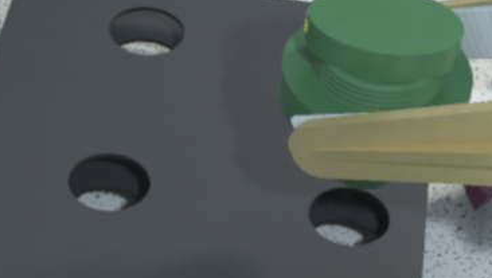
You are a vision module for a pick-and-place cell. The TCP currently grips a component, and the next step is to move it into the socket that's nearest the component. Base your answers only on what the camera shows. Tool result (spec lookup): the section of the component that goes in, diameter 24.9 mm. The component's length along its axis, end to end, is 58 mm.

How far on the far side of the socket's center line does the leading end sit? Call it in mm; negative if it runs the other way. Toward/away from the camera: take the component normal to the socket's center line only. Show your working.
Leading end at [362, 162], socket at [349, 215]
Gap along the axis ≈ 25.6 mm
Pushed straight in, it lands at [352, 220]
Its miss has a component of 4.3 px towards the camera
Scale that way ≈ 2.18 px/mm
Offset = 4.3 / 2.18 = 2.0 mm
=> -2.0
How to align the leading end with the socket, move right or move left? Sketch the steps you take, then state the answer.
Leading end at [362, 162], socket at [349, 215]
Gap along the axis ≈ 25.6 mm
Pushed straight in, it lands at [352, 220]
Its miss has a component of 4.2 px right
Scale that way ≈ 3.12 px/mm
Offset = 4.2 / 3.12 = 1.3 mm
=> Left
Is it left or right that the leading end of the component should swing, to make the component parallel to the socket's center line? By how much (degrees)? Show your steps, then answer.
Leading end at [362, 162]
50 mm back along its center line: [382, 41]
If it were straight, that would be at [383, 40]
The difference has a component of 0.8 px left
At about 3.37 px/mm, that's 0.8 / 3.37 = 0.2 mm
Its top leans asin(0.2 / 50) = 0° that way
=> 0 deg
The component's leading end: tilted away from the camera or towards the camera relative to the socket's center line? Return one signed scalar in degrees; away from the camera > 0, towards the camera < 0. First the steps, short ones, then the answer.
If it were straight, the component would be seen about 47° from end-on
It's seen about 47° from end-on
Its top leans 47 - 47 = 0°
=> 0
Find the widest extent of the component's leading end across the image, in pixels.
75 px
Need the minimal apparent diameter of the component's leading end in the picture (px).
51 px
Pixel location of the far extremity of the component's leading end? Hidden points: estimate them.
[366, 137]
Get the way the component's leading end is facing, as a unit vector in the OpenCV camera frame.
[-0.10, 0.77, 0.62]
